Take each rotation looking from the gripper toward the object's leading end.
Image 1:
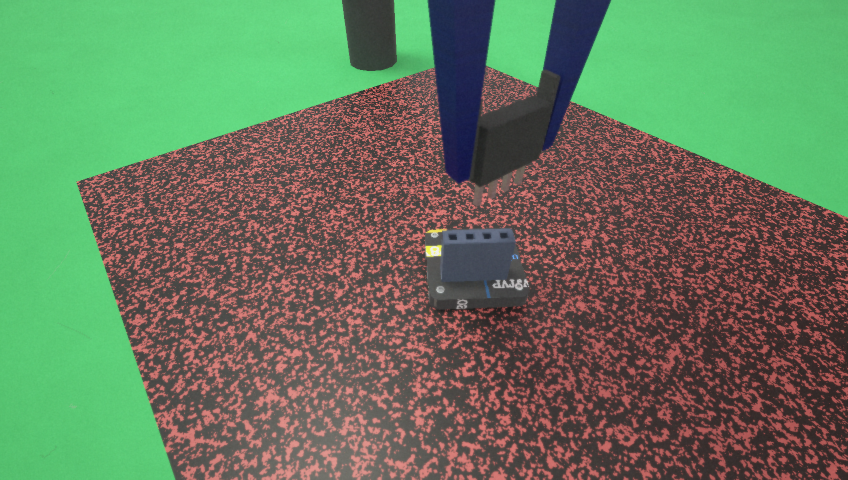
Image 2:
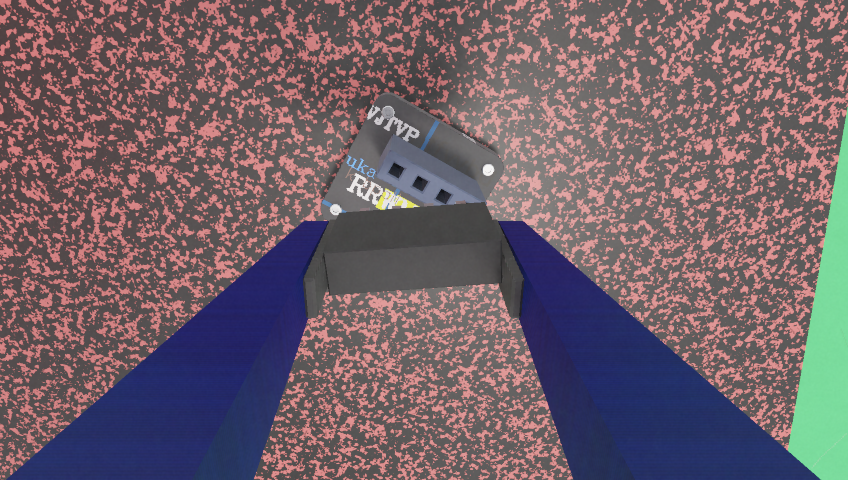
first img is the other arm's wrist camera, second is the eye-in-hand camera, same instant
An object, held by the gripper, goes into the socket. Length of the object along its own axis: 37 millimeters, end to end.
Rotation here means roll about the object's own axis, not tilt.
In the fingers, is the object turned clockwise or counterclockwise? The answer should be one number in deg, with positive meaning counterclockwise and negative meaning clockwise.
4
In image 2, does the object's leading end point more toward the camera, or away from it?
Away
